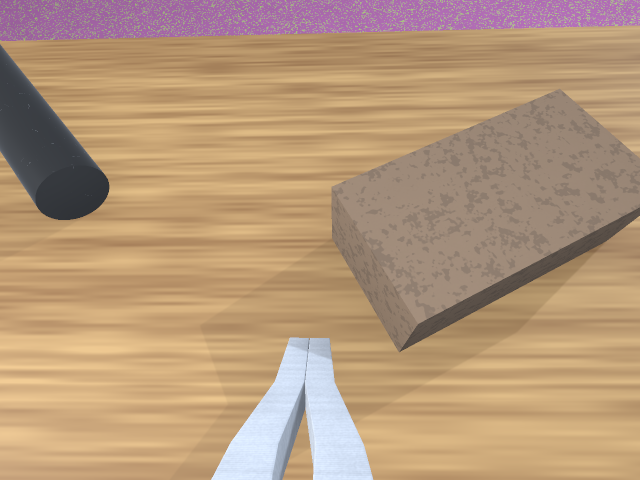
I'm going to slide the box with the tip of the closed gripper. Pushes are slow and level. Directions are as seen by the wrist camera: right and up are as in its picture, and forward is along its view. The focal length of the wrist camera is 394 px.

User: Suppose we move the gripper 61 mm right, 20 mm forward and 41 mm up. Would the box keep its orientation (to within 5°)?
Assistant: Yes
